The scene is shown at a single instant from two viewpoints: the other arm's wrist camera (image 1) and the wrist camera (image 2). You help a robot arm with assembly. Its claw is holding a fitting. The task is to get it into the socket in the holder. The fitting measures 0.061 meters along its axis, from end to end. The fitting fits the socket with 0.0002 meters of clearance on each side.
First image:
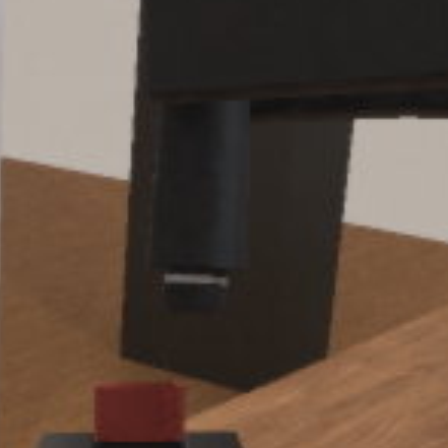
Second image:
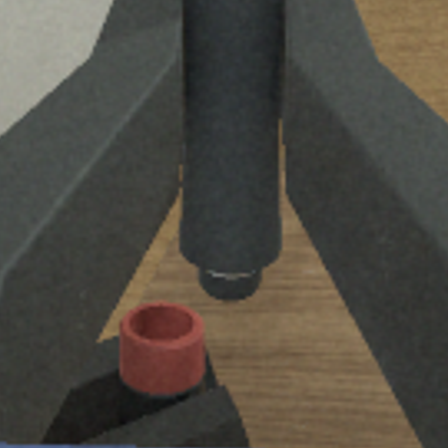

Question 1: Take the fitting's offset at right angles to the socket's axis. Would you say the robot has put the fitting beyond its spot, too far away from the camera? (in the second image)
No

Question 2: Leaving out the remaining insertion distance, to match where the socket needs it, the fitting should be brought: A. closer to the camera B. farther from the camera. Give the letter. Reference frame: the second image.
B

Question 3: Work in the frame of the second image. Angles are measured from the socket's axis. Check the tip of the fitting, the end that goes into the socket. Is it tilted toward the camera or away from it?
Away from it

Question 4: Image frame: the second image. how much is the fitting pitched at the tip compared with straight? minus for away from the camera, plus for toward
-4°

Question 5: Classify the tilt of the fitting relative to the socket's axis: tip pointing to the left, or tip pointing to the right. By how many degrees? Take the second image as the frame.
0 degrees
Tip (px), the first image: [193, 313]
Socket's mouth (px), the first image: [138, 383]
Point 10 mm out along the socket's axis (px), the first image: [138, 299]
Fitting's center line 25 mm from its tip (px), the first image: [205, 108]
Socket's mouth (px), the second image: [161, 323]
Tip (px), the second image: [229, 284]
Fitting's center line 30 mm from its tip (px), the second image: [233, 61]
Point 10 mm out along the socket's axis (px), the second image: [161, 252]
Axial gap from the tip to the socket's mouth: 8.4 mm
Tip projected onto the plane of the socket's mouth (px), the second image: [228, 345]
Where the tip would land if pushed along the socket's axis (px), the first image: [193, 382]
